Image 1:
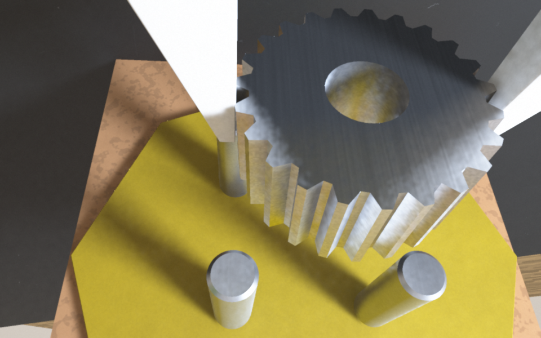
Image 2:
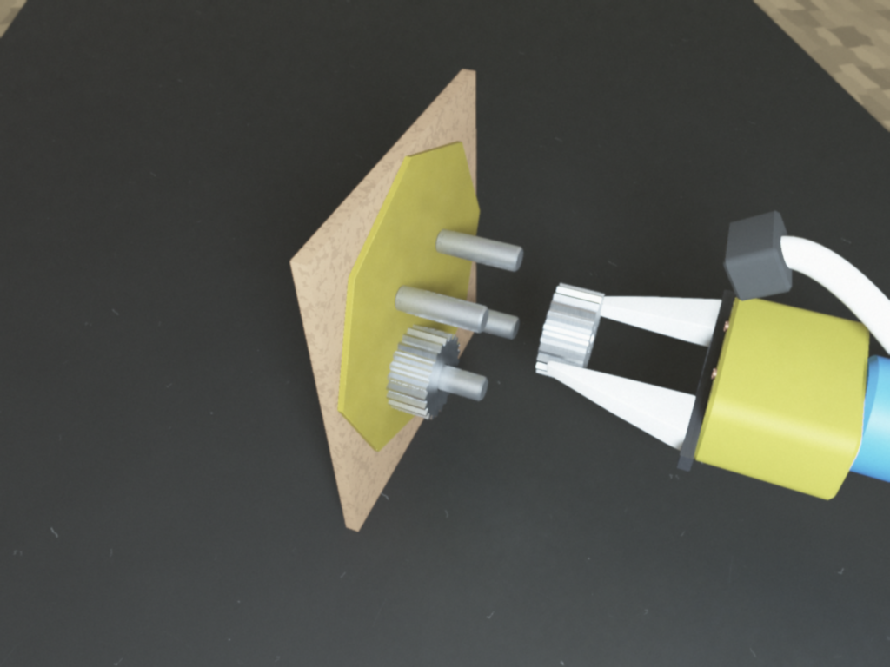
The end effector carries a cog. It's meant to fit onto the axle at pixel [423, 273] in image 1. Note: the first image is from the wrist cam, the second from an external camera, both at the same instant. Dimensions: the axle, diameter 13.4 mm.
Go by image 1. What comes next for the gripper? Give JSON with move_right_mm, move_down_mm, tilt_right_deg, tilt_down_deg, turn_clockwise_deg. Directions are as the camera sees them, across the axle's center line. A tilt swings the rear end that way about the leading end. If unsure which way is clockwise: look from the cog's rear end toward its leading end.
{"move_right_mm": 26.2, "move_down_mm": 18.4, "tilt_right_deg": 3, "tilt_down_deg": 3, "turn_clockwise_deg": 0}
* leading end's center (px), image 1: (344, 159)
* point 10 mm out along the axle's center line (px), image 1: (440, 262)
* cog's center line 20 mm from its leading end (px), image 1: (364, 99)
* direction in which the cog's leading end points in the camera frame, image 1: [-0.03, 0.54, 0.84]
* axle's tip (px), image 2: (484, 320)
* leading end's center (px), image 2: (549, 328)
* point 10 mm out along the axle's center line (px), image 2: (503, 325)
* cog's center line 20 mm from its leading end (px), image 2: (587, 338)
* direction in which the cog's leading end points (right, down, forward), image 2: [-0.94, -0.25, 0.24]
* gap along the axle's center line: 26 mm
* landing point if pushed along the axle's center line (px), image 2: (502, 315)
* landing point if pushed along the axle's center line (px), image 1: (322, 207)
